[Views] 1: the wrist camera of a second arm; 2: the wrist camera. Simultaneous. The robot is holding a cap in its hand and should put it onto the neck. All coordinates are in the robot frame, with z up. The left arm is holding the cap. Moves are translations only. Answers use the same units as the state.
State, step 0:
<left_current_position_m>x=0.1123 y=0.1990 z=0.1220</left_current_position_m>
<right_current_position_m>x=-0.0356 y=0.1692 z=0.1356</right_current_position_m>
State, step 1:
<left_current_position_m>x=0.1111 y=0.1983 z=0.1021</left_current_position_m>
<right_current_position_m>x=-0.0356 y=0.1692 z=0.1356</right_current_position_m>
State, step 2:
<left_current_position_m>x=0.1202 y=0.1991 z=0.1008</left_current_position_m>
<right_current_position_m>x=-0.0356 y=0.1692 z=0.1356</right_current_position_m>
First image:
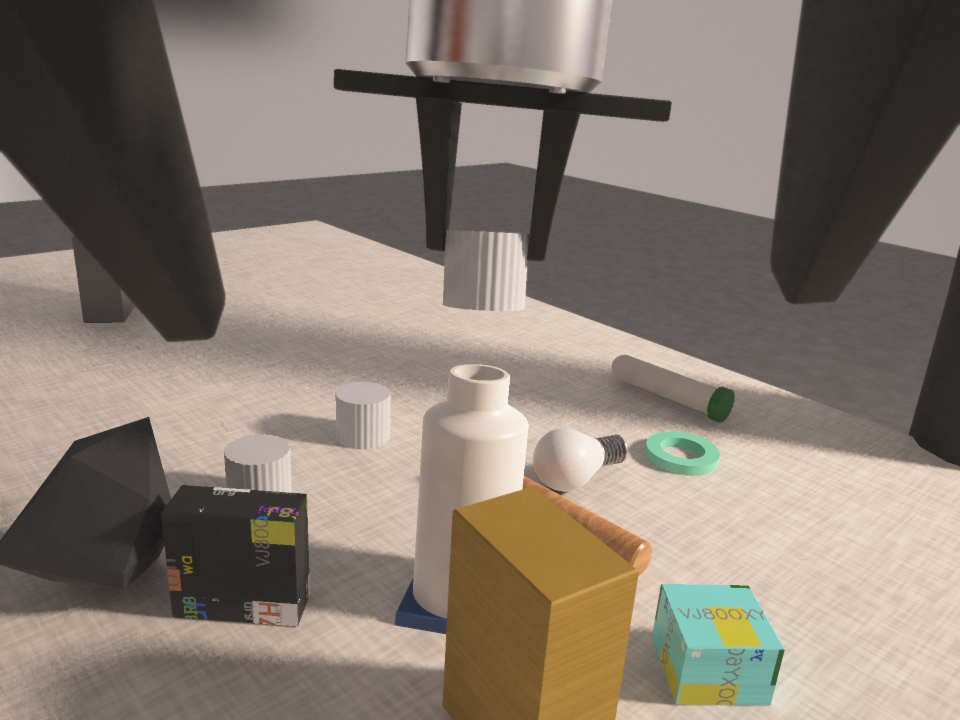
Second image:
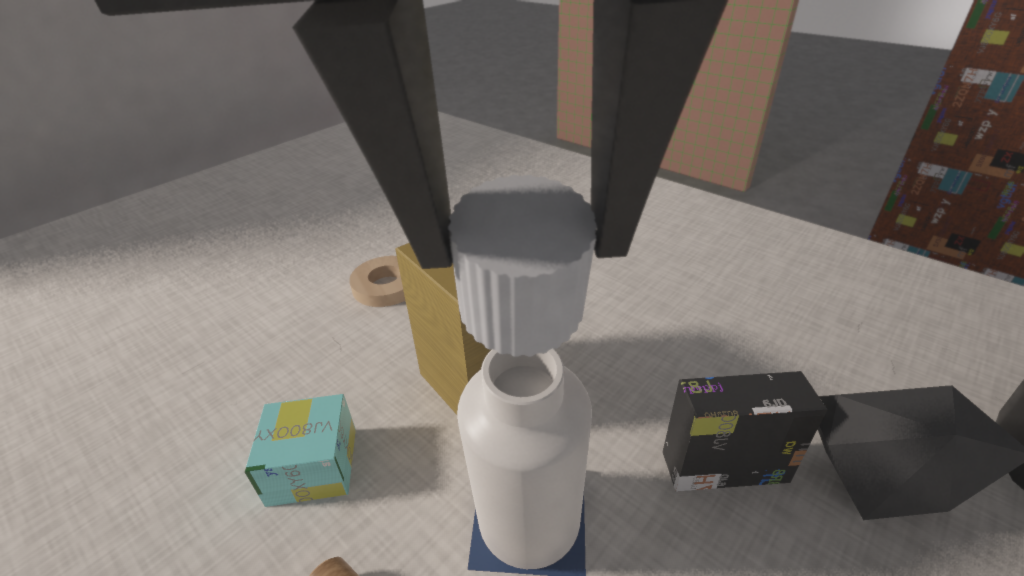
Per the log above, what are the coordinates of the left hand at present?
x=0.1202 y=0.1991 z=0.1008
